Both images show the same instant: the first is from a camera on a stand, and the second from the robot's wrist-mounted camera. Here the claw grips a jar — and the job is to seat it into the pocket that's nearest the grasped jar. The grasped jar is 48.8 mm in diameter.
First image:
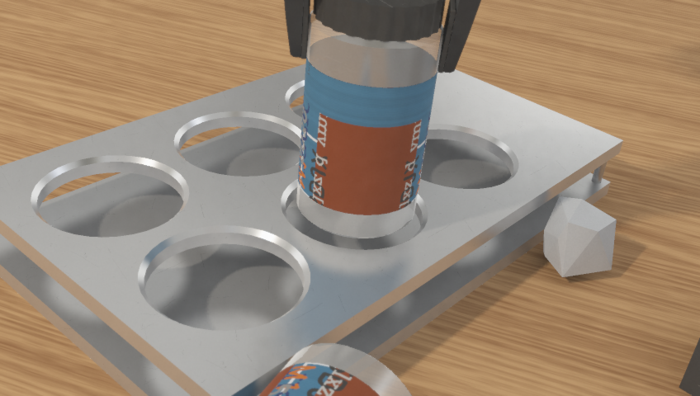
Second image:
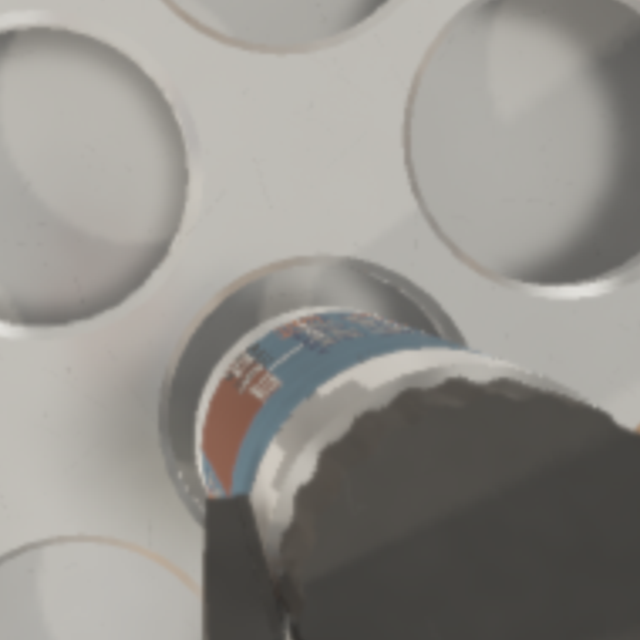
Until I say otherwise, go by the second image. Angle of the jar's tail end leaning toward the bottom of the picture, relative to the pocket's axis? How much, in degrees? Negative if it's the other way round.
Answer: 0
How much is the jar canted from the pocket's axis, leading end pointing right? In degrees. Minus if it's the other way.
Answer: 0
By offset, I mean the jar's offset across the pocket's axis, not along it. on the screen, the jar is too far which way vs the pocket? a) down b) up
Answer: a
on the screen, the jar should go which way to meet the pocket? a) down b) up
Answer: b
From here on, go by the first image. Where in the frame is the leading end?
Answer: (355, 206)
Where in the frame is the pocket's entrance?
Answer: (354, 206)
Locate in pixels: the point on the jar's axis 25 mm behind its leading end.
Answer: (361, 154)
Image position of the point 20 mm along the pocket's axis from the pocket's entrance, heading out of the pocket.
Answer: (359, 164)
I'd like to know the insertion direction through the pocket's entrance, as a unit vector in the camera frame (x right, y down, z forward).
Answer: [-0.10, 0.84, 0.54]
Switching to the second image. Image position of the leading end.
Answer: (323, 435)
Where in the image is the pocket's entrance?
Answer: (320, 417)
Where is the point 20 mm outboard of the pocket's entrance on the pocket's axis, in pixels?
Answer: (345, 438)
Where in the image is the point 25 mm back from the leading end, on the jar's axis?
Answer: (356, 464)
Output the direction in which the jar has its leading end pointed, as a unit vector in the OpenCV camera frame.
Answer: [0.00, -0.06, 1.00]
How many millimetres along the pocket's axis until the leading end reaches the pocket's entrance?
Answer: 1.6 mm
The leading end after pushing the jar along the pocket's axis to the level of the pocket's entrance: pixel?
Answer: (322, 433)
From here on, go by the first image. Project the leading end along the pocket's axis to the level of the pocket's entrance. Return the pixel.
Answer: (355, 210)
